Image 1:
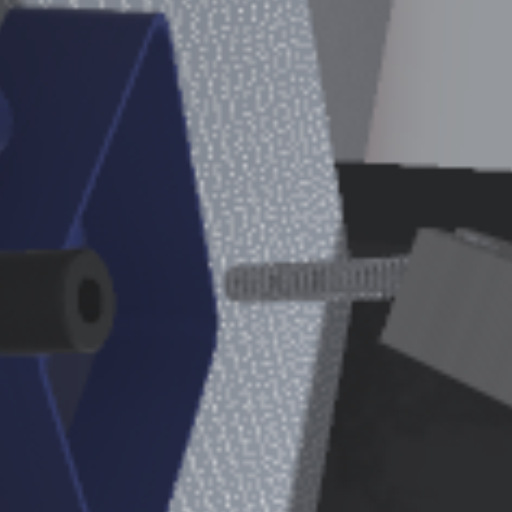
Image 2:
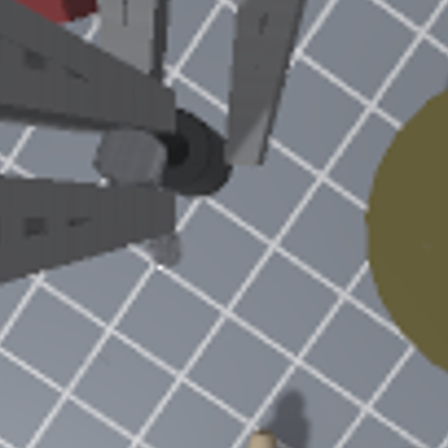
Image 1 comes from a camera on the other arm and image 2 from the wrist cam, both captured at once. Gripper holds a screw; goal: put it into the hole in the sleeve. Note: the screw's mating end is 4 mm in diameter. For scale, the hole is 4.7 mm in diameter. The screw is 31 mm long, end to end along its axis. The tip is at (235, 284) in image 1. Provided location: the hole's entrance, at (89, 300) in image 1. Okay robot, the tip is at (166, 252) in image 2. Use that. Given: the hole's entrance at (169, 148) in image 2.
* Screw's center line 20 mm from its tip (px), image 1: (387, 277)
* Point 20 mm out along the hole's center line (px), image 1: (275, 293)
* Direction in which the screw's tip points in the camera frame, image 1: [-0.75, -0.07, 0.66]
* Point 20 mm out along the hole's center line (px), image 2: (145, 136)
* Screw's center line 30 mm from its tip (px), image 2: (129, 157)
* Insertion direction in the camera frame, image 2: [-0.07, -0.08, 0.99]
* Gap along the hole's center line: 9.7 mm
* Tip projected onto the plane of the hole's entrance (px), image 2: (177, 252)
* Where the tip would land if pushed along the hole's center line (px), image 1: (152, 287)
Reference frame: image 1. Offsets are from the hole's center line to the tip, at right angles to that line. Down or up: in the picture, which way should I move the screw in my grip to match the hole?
down
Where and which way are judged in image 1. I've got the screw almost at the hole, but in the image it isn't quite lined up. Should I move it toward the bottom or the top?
bottom
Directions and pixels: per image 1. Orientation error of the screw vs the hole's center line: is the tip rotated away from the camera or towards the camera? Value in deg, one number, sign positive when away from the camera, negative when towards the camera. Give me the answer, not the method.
18
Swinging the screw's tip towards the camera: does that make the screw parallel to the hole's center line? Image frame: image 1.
Yes
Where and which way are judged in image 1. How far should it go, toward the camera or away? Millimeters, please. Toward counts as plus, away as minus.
+12.8 mm
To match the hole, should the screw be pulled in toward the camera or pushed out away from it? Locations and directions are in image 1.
Pulled in
